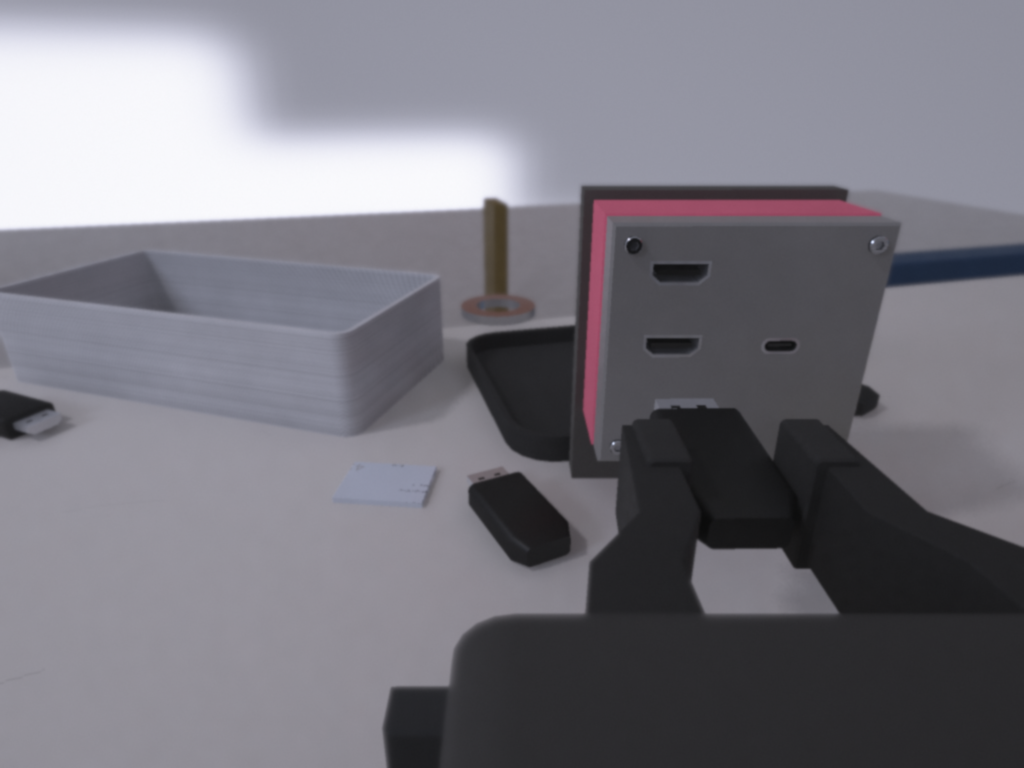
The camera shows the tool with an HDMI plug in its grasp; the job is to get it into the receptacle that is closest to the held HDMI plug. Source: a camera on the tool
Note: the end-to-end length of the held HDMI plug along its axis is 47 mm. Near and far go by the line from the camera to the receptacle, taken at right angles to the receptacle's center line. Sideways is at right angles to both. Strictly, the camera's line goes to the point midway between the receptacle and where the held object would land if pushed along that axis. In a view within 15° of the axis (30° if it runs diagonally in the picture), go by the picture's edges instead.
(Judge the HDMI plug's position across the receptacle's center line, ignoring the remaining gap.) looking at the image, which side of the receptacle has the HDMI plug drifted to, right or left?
left
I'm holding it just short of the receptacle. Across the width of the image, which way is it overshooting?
To the left.
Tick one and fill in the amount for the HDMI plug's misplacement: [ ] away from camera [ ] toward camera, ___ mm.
Away from camera, 3.5 mm
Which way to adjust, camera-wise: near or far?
Near.
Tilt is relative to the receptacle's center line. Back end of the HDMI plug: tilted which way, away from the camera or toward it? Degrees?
Away from the camera, 3°
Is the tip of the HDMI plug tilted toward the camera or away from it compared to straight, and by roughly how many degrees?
Toward the camera, 3°
